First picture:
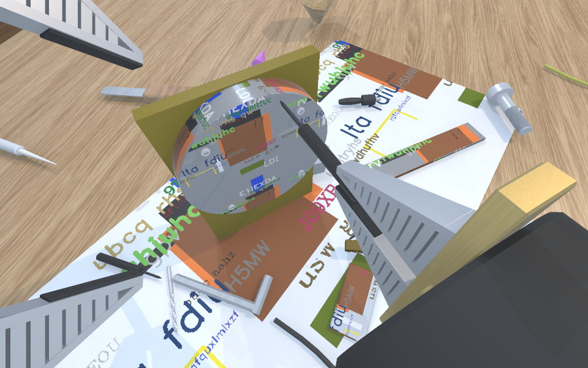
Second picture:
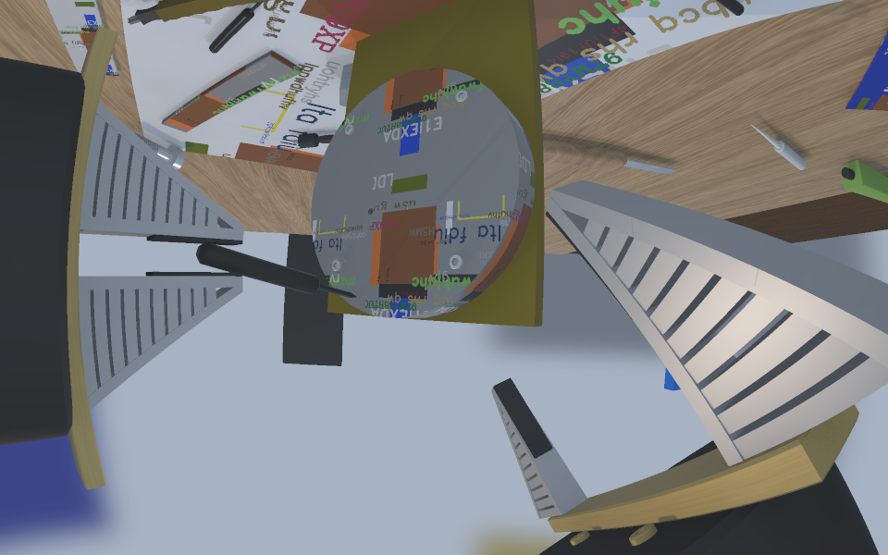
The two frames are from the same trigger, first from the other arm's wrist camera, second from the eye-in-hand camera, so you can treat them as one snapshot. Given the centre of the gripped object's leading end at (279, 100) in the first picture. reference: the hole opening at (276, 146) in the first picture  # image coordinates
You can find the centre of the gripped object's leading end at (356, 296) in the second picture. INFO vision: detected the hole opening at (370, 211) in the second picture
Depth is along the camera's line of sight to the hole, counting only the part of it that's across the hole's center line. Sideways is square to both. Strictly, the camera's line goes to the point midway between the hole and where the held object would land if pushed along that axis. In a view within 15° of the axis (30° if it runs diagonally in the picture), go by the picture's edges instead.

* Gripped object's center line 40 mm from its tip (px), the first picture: (331, 162)

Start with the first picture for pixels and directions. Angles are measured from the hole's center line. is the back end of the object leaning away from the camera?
yes

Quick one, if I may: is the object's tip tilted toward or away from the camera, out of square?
Toward
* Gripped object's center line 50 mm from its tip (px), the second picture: (230, 260)

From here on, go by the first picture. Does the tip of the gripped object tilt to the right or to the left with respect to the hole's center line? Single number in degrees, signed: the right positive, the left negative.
-1
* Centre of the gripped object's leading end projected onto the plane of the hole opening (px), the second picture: (356, 296)

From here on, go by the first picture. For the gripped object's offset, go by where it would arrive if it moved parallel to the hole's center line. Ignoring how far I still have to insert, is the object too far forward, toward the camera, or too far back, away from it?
It's too far forward.

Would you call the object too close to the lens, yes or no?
Yes
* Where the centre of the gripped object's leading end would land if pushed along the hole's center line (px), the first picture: (279, 100)
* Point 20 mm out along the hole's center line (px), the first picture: (294, 170)
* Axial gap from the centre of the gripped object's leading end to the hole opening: 0 mm

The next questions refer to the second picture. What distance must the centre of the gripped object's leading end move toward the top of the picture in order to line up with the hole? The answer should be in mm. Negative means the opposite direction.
31

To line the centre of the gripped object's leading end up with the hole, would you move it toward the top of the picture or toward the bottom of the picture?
Up
